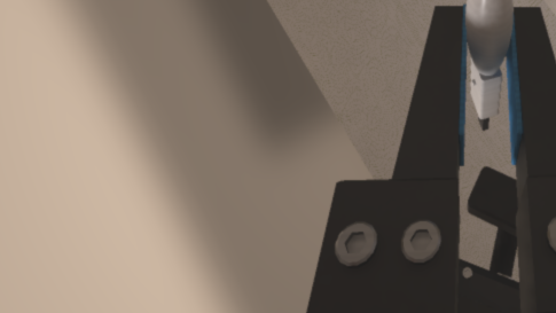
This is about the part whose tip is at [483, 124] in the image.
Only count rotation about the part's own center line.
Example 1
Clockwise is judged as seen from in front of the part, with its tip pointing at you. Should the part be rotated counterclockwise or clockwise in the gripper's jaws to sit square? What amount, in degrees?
17.7° counterclockwise
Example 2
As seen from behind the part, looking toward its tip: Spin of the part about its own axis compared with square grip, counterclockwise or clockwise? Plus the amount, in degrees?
17.7° counterclockwise
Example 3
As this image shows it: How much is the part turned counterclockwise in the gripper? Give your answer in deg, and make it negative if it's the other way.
+17.7
